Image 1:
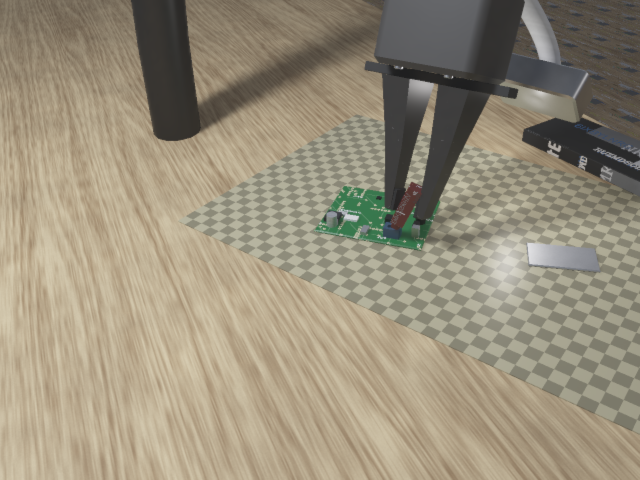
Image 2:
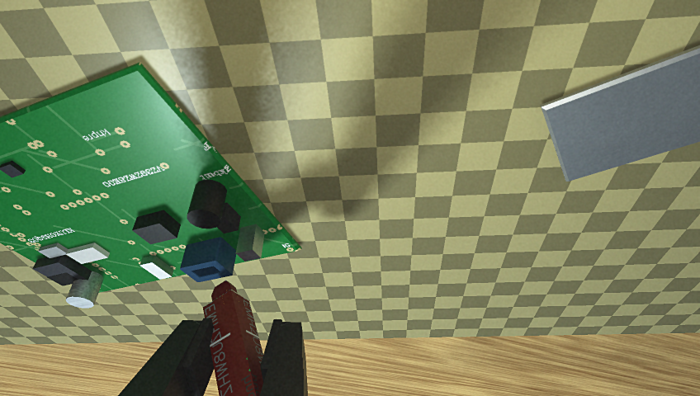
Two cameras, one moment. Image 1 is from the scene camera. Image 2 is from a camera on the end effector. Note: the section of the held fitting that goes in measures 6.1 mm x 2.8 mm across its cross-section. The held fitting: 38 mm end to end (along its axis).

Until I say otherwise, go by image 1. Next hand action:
Swing the held fitting's back end 20 degrees to the left and 9 degrees further from the camera, pivoting on its leading end. Roll it 3 degrees clockwise, as seen from its back end. Move the held fitting 1 mm to the left and 5 mm further from the camera. Then slide it straight in.
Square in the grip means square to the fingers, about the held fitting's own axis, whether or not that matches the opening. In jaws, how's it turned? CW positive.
-22°
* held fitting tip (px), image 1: [394, 228]
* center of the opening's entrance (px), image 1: [392, 226]
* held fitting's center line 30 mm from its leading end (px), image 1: [411, 196]
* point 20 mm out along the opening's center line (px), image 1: [393, 201]
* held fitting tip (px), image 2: [222, 284]
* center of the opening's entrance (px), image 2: [206, 271]
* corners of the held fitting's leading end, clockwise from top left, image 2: [214, 287], [225, 280], [229, 282], [218, 289]
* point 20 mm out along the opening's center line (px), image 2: [190, 344]
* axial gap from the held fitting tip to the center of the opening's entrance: 2 mm
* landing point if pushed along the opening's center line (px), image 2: [223, 278]
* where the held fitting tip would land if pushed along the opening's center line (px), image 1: [394, 230]
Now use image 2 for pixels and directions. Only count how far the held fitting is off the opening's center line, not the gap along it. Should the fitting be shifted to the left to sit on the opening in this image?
Yes
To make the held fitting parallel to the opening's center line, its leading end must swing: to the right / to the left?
right
